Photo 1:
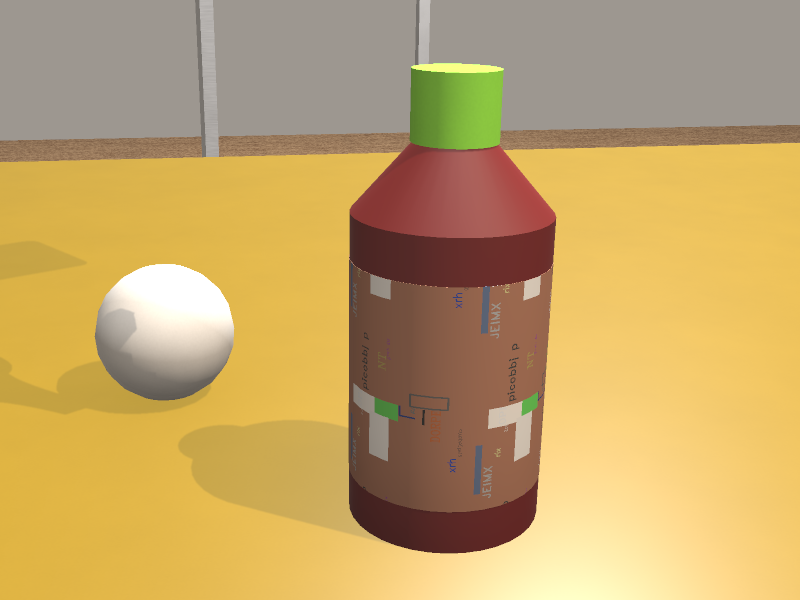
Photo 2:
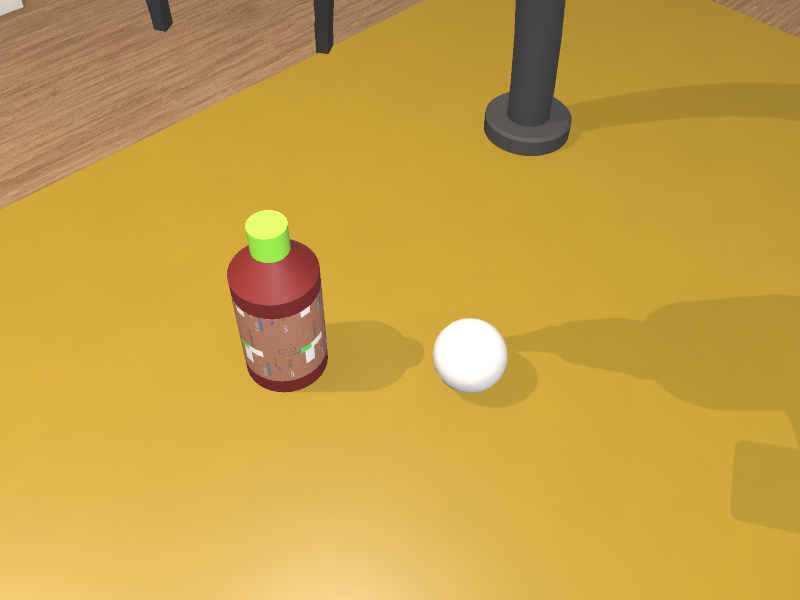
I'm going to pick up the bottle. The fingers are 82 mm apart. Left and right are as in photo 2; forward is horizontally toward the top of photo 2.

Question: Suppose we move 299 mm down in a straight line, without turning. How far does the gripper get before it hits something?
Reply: About 201 mm
